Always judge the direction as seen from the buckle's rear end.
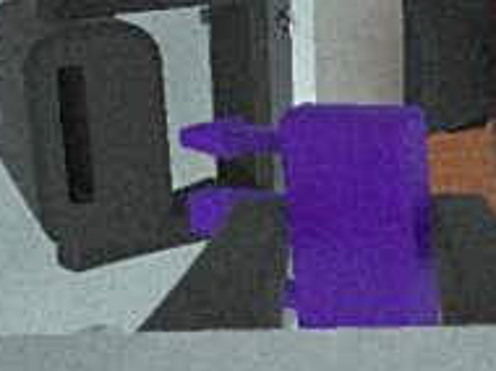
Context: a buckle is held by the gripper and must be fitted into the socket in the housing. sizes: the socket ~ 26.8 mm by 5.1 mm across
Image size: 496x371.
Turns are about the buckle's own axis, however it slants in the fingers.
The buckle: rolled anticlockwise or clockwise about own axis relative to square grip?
anticlockwise
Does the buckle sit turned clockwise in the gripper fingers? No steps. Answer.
no
